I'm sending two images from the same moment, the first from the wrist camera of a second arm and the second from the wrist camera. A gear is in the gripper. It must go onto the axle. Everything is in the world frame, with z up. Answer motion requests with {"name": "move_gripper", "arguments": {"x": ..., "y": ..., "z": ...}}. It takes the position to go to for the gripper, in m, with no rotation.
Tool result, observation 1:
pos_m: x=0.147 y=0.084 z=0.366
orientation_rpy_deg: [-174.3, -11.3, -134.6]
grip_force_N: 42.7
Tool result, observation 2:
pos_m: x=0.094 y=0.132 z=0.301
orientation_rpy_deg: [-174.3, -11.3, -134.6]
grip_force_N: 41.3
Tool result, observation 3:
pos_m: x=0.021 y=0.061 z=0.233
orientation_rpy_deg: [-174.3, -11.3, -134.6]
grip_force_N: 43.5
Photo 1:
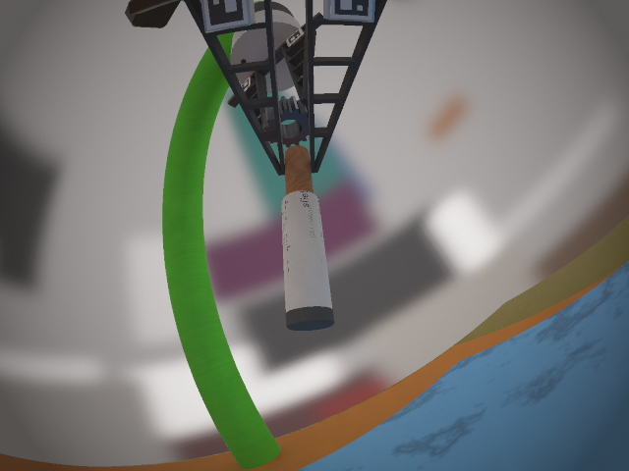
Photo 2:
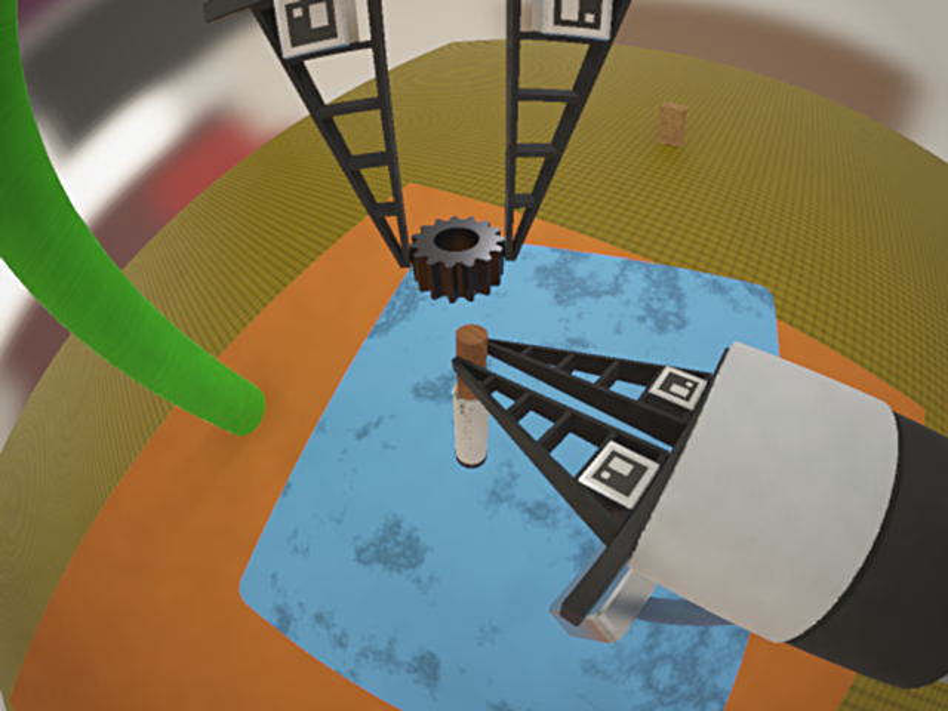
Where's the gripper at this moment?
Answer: x=0.021 y=0.061 z=0.233
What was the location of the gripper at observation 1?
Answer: x=0.147 y=0.084 z=0.366
